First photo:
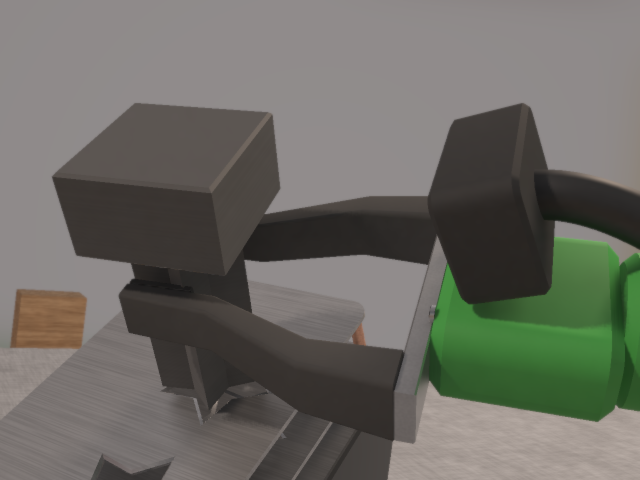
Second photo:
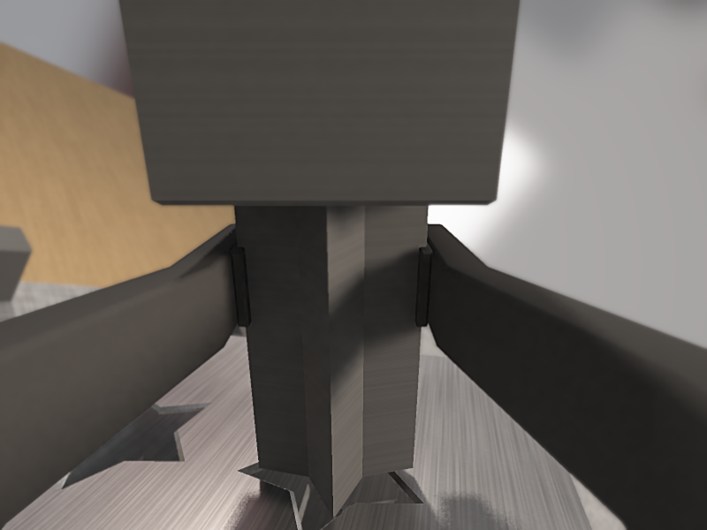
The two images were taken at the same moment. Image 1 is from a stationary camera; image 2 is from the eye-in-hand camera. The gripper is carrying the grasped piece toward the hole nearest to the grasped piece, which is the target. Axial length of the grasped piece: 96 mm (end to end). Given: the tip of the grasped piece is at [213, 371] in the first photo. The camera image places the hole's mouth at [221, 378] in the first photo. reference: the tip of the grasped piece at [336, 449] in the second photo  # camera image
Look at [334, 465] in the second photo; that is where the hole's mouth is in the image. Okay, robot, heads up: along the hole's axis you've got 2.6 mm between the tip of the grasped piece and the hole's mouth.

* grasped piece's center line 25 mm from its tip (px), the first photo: [203, 320]
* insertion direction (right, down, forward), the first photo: [0.18, 0.83, 0.53]
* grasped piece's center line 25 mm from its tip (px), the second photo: [335, 362]
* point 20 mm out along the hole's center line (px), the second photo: [333, 390]
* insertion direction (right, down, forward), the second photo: [0.00, 0.98, 0.21]
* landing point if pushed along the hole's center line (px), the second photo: [336, 458]
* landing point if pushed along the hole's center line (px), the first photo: [215, 376]
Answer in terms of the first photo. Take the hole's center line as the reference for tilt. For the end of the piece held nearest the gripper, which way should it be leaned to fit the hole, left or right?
left
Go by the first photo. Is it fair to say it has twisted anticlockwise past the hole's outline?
Yes
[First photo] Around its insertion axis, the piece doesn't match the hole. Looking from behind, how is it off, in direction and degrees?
Counter-clockwise by 13°
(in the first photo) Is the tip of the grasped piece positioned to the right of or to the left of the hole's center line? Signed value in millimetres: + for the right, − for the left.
-2
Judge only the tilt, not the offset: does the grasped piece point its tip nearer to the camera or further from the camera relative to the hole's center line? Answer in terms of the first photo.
further
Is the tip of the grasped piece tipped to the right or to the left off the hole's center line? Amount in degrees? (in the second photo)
right, 1°
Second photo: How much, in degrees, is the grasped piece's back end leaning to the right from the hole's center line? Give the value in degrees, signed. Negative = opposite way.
-1
